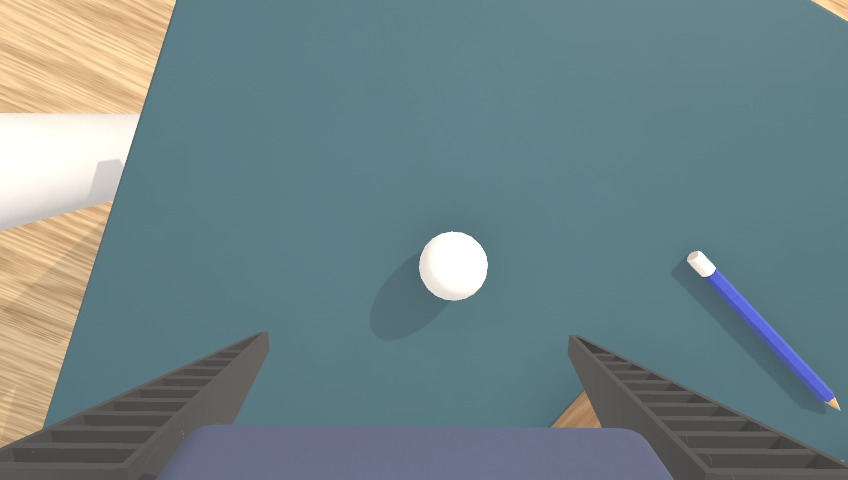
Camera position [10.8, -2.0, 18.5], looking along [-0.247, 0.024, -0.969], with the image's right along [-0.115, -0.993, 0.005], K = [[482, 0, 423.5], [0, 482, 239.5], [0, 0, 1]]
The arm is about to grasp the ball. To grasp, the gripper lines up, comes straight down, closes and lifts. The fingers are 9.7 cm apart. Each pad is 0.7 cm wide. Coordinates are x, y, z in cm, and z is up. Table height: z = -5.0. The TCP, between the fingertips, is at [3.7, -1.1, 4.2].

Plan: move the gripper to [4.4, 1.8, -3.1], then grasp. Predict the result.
A finger hits the ball on the way in.
